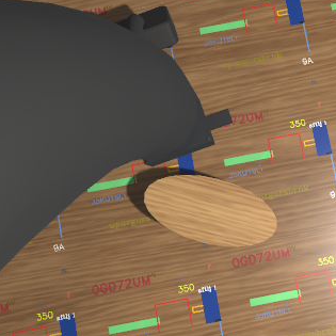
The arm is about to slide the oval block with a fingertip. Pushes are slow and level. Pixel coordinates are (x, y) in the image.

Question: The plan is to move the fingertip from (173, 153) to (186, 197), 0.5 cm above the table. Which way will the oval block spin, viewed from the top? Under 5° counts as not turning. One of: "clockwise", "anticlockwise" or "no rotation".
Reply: anticlockwise
